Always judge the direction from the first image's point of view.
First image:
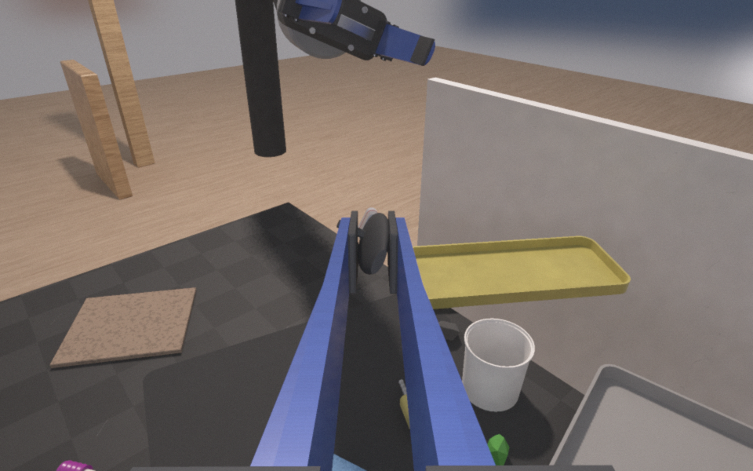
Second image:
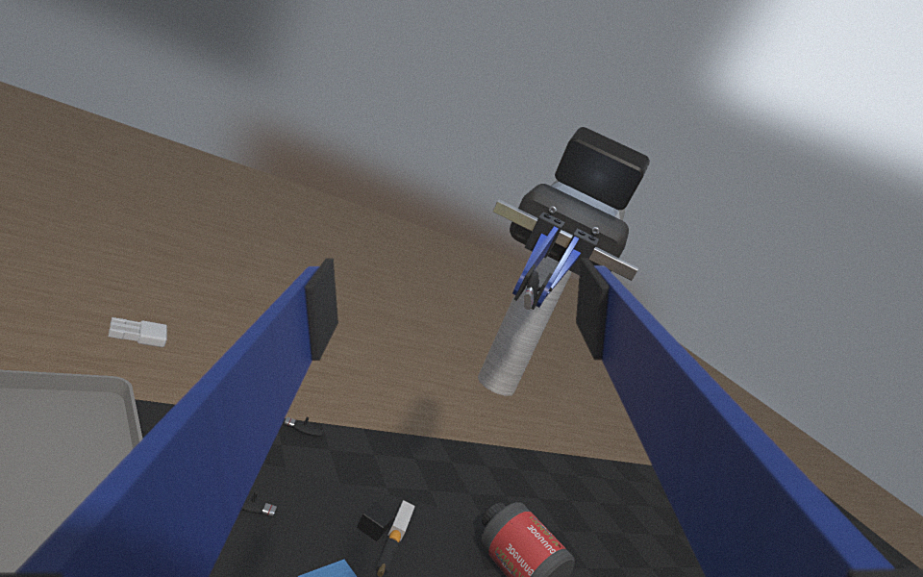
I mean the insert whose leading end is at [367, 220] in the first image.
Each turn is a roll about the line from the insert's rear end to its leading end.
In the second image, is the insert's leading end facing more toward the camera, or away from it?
toward

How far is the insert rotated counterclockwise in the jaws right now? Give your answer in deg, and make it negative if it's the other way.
-26
